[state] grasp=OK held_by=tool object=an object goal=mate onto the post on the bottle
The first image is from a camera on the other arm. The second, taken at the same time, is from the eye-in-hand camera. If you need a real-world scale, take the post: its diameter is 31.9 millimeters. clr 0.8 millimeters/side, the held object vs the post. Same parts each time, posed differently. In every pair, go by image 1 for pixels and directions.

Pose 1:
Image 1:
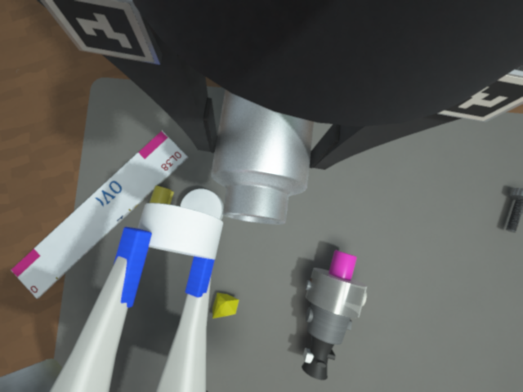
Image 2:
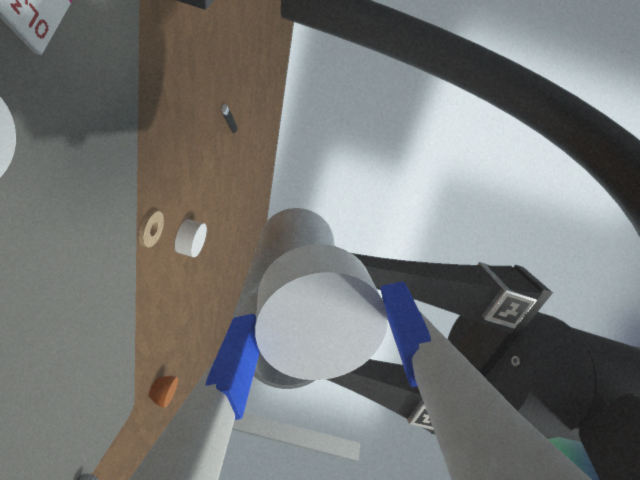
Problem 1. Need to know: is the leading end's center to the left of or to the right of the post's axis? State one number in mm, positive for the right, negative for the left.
-34

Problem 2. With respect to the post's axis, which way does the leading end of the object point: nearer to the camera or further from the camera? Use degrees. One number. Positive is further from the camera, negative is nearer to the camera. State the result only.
5

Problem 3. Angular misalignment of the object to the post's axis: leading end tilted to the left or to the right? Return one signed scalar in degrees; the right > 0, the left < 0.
4
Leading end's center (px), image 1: (185,214)

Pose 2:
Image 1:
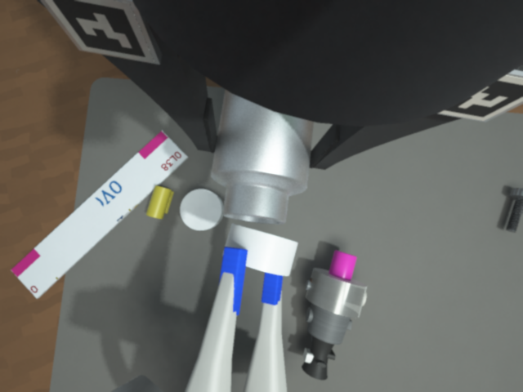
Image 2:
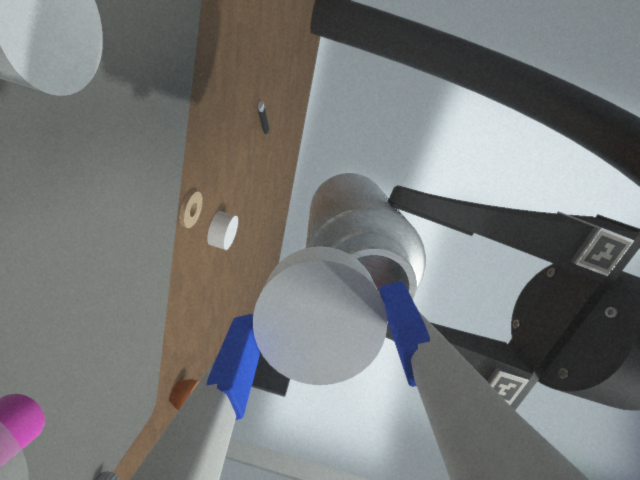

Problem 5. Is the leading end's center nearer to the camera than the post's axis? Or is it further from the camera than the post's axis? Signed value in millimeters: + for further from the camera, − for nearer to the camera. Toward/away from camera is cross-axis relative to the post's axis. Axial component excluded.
17

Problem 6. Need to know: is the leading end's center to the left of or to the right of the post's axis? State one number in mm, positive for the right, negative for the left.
7

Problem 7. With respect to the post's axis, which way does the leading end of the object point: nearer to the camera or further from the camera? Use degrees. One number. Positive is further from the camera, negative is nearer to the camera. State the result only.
-3

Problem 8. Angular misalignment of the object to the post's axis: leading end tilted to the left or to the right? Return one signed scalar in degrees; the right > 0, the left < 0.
9
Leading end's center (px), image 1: (264,232)

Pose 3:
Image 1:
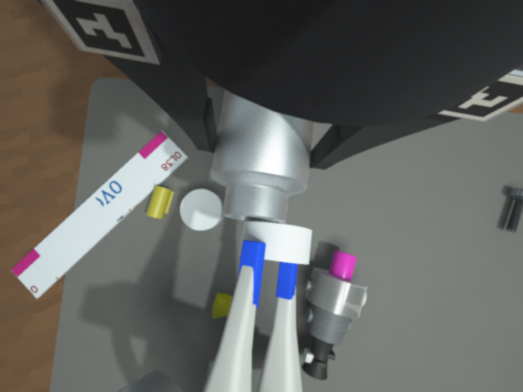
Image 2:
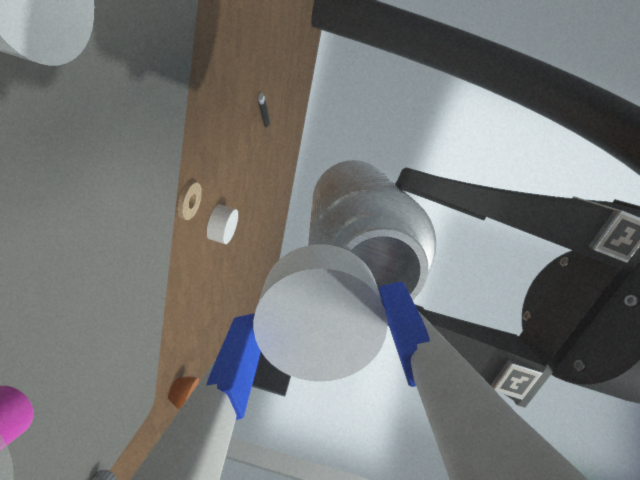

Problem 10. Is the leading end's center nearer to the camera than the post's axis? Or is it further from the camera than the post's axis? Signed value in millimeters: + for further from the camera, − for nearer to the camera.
17

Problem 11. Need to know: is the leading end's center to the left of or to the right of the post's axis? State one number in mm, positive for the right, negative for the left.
13

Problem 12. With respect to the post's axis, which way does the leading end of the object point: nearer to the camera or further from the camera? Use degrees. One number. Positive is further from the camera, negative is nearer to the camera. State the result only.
0

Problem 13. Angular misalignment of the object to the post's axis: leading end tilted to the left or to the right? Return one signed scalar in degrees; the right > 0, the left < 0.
0
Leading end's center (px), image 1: (277,226)

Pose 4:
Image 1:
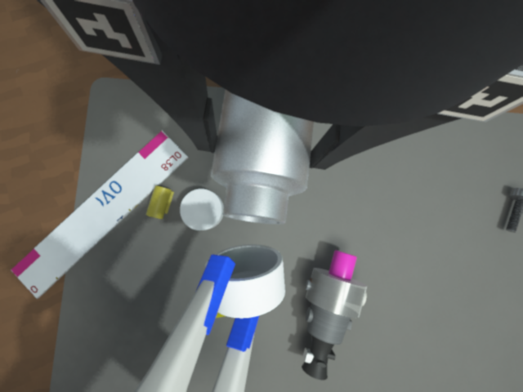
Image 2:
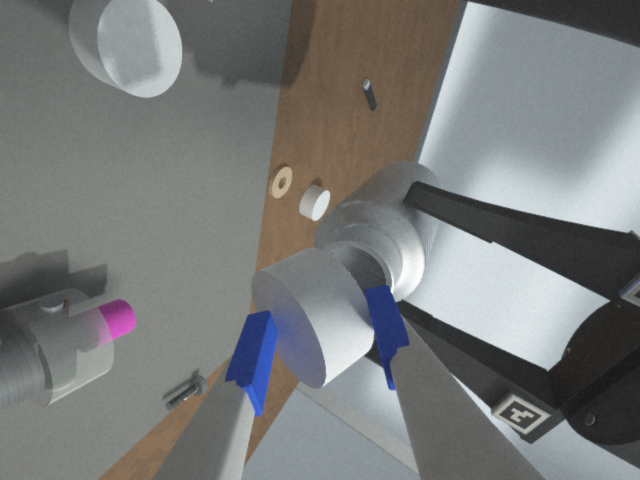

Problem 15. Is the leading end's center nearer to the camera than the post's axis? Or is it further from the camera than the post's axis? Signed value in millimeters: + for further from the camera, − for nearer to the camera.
1

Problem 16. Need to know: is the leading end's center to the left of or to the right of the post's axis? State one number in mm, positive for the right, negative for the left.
-2

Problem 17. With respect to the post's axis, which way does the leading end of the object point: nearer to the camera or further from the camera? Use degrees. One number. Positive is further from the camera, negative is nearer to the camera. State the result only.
-25

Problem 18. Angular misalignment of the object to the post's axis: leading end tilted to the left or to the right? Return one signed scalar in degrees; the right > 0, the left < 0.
-13
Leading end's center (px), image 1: (244,260)

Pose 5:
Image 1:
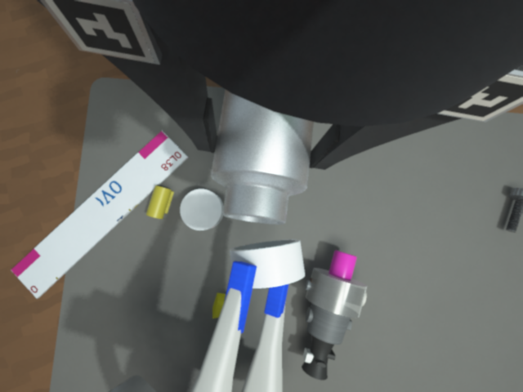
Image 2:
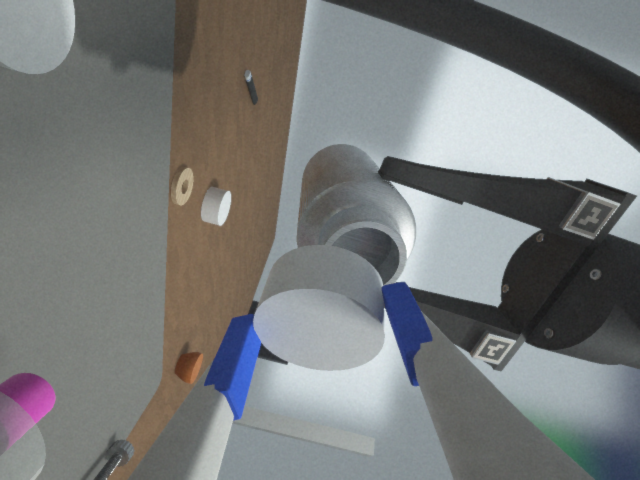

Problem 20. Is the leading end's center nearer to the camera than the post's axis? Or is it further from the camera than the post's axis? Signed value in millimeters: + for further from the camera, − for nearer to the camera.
13

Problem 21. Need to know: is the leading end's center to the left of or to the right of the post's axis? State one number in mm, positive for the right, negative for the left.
7

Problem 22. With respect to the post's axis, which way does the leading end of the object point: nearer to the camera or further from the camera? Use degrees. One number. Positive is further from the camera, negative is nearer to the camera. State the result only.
-6

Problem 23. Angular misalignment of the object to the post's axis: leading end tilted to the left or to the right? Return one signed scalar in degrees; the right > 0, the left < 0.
-15
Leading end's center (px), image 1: (264,244)

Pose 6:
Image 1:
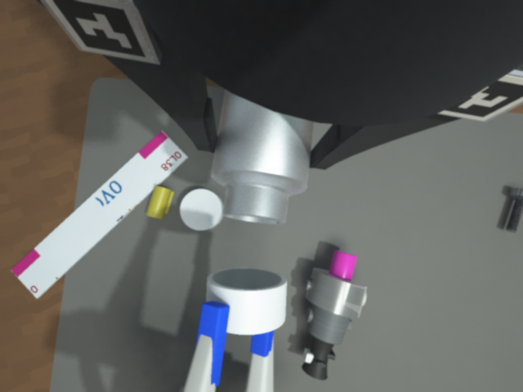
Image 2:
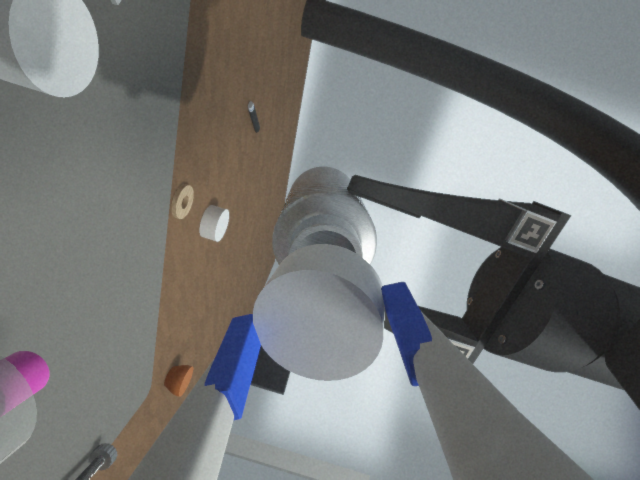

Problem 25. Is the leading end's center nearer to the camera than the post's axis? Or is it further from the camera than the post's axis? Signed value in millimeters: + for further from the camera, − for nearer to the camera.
0

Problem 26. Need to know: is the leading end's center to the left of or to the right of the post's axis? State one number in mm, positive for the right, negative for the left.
1

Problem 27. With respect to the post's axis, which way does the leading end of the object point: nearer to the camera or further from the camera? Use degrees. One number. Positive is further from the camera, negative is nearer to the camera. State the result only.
-10

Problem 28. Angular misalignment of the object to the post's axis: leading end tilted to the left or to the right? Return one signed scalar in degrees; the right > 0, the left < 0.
-5
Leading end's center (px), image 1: (247,277)
